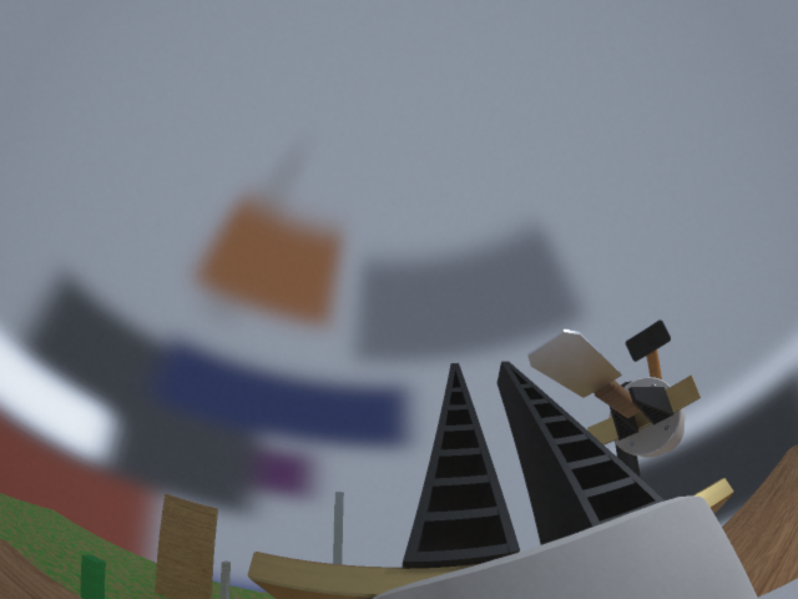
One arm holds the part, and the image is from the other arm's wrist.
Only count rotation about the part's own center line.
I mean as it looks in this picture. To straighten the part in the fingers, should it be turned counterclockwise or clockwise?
clockwise
